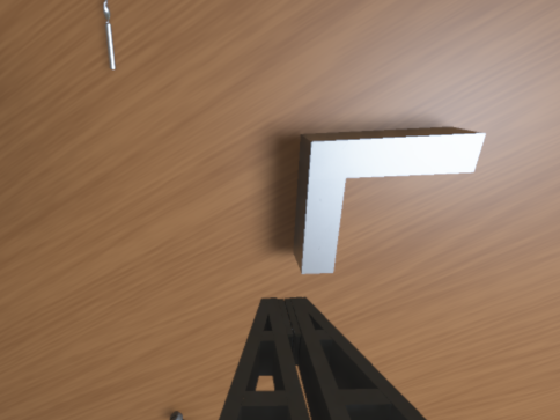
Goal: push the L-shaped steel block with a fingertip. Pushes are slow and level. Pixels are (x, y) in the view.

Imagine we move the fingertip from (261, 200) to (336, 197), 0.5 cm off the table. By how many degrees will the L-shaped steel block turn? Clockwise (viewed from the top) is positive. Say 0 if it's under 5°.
-13

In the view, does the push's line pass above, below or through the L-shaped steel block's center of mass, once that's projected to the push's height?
Below it

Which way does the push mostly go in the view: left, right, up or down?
right
